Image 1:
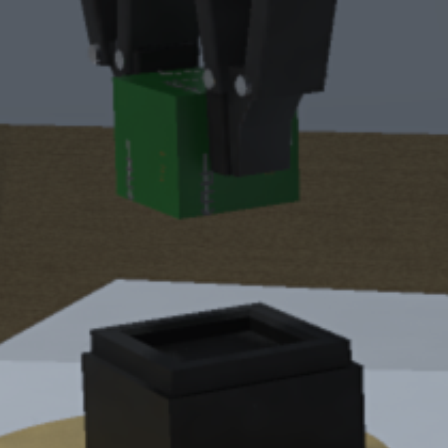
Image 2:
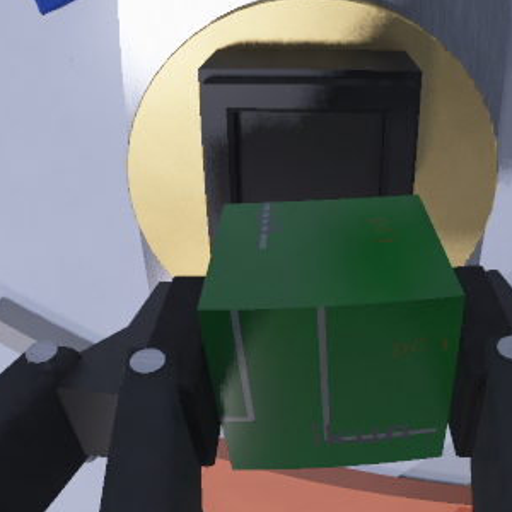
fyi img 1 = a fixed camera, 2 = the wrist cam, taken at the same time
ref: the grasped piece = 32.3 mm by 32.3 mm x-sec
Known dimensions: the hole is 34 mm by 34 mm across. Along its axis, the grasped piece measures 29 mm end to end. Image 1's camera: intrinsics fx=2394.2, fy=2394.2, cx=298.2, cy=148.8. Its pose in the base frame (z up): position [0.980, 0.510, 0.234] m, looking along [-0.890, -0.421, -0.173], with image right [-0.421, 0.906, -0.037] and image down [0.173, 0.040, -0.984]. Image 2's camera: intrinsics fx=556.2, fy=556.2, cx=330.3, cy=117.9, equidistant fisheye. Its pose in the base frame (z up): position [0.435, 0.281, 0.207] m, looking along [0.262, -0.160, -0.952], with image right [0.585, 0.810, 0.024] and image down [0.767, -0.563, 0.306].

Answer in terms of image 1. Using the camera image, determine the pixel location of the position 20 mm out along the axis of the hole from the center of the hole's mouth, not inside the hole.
[214, 254]
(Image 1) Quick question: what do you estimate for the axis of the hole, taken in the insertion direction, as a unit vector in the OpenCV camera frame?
[0.04, 0.98, 0.17]
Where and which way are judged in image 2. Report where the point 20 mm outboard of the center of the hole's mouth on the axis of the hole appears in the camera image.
[307, 226]
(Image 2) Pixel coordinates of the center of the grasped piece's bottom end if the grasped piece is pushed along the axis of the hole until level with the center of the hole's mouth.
[322, 196]
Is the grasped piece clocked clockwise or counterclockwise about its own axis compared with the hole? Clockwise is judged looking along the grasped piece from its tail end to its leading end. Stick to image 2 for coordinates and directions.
counterclockwise
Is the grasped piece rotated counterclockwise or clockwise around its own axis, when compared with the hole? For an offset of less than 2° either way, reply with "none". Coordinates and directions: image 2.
counterclockwise
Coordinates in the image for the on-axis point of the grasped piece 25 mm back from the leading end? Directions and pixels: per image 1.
[204, 95]
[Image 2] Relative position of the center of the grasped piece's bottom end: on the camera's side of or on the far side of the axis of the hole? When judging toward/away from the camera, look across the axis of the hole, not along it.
far side
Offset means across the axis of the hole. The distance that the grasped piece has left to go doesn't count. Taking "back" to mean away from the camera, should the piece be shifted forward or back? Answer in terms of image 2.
forward
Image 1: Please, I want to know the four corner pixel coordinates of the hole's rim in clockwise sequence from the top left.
[125, 330], [248, 310], [312, 338], [185, 360]
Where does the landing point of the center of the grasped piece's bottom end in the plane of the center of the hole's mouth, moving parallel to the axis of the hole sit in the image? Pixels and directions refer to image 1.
[213, 339]
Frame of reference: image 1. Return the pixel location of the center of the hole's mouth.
[218, 334]
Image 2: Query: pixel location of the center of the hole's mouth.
[308, 184]
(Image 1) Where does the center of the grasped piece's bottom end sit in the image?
[207, 197]
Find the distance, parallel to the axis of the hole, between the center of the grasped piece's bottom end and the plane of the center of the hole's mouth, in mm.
34.8 mm
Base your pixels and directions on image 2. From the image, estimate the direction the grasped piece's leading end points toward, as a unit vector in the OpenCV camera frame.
[-0.06, -0.30, 0.95]
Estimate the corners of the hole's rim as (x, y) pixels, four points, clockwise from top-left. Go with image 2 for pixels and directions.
[232, 113], [386, 115], [378, 248], [239, 246]
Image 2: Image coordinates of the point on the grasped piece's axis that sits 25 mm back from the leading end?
[333, 379]
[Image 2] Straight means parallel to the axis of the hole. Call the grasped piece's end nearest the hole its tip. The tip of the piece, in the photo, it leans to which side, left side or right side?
left
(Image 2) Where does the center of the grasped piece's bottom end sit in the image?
[325, 281]
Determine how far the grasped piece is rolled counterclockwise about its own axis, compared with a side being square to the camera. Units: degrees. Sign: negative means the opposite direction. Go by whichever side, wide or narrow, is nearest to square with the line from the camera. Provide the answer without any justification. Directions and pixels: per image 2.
-2
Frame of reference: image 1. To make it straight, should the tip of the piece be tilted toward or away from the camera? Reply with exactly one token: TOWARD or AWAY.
TOWARD
